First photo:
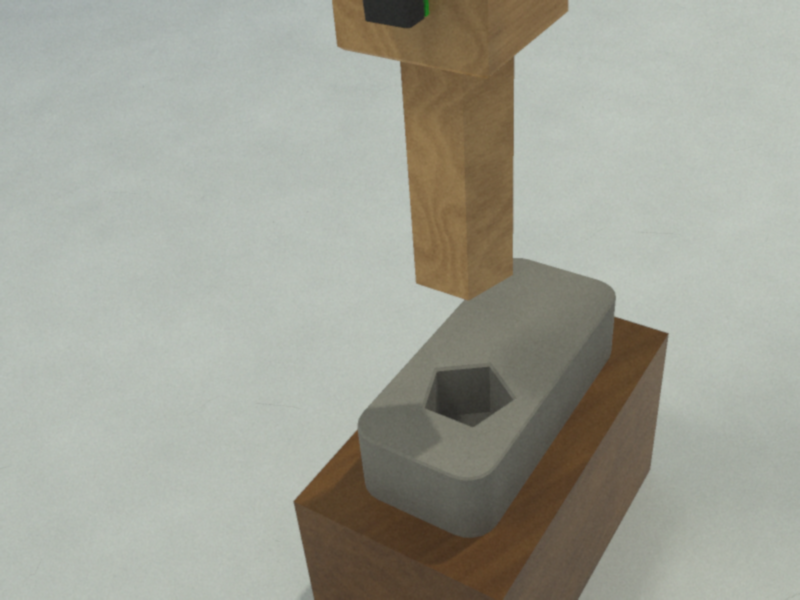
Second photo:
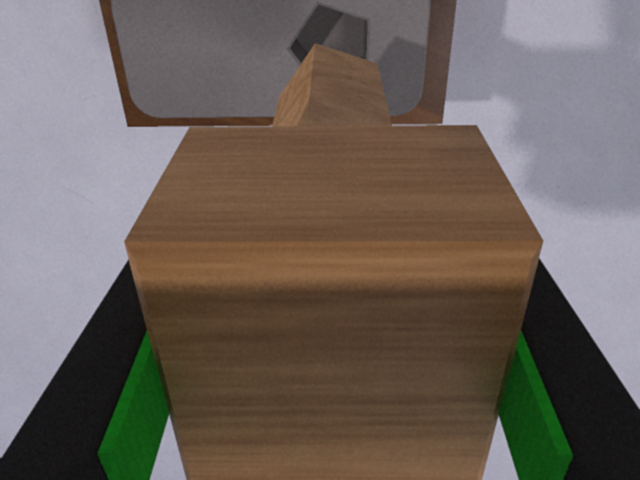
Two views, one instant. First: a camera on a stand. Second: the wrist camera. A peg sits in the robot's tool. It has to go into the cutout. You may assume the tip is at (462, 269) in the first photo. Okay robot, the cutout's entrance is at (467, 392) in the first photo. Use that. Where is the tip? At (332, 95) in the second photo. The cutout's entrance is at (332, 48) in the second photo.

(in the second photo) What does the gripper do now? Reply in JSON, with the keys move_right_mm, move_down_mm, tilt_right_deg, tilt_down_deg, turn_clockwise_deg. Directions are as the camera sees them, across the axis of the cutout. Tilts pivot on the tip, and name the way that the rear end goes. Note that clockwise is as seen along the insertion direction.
{"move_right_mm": 0.0, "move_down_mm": -0.1, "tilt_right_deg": 0, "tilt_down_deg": 0, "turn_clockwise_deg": 0}
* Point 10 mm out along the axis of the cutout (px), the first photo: (466, 364)
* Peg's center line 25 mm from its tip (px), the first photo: (459, 181)
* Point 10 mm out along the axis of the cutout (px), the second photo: (332, 57)
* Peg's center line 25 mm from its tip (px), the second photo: (332, 138)
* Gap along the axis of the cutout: 41.0 mm
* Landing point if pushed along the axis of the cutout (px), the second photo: (332, 48)
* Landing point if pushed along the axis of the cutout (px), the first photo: (467, 391)

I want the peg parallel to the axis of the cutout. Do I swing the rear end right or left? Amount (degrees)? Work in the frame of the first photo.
0.1° left
